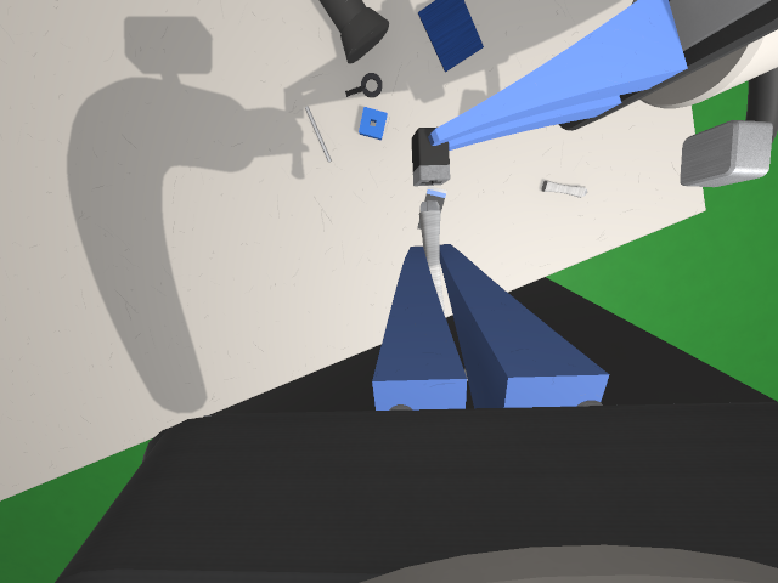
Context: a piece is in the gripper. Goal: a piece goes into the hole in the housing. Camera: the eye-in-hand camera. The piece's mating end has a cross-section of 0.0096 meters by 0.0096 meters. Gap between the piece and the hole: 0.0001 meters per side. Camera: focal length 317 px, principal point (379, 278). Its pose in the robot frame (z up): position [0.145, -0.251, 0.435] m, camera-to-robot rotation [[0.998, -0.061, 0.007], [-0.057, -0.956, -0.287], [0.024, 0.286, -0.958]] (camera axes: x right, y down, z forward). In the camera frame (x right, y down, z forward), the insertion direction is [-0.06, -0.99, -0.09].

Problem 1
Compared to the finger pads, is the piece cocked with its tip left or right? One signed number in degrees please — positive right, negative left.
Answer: 0
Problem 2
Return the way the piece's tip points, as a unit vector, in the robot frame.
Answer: [0.00, 0.98, -0.20]
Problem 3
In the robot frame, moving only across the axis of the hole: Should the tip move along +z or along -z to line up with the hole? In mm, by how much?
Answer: Can't tell exactly from this view: somewhere between 3.0 mm -z and 7.0 mm +z. A closer look or another angle would help.
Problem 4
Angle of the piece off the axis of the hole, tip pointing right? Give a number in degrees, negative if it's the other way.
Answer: 0
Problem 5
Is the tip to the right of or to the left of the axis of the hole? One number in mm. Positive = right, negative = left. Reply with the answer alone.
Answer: -1.5
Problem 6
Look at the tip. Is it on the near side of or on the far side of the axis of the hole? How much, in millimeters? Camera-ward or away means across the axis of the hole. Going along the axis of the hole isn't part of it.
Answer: Unclear from this view: somewhere between 5.0 mm to the near side and 8.0 mm to the far side. A closer look or another angle would help.
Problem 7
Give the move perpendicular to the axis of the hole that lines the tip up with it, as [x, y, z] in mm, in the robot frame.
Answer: [0.7, 0.9, 4.3]
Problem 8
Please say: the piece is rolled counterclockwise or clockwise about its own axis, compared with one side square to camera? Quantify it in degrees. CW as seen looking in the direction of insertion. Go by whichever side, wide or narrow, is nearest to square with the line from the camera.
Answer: Can't tell exactly from this view: somewhere between 17 deg clockwise and 14 deg counterclockwise. A closer look or another angle would help.
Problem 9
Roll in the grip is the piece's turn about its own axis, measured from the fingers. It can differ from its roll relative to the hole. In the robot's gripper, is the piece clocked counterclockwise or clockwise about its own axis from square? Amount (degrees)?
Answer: Hard to tell from this view: somewhere between 9 deg clockwise and 22 deg counterclockwise. A closer look or another angle would help.
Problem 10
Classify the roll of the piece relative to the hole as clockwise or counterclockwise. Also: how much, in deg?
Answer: Unclear from this view: probably between 5 deg clockwise and 25 deg counterclockwise. I'd look again from closer, or from another side.
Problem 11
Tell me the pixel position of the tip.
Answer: (429, 201)
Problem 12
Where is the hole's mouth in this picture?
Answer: (431, 182)
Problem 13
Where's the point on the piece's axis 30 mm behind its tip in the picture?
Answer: (431, 259)
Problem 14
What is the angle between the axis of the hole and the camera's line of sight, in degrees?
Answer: 79 deg
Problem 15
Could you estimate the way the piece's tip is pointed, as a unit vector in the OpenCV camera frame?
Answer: [-0.06, -0.99, -0.09]
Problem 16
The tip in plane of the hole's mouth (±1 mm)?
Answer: No
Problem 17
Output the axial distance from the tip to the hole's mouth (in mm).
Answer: 8.6 mm
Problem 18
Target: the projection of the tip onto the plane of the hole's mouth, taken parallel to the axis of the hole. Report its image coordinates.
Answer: (428, 184)
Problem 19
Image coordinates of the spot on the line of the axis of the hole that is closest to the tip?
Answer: (432, 200)
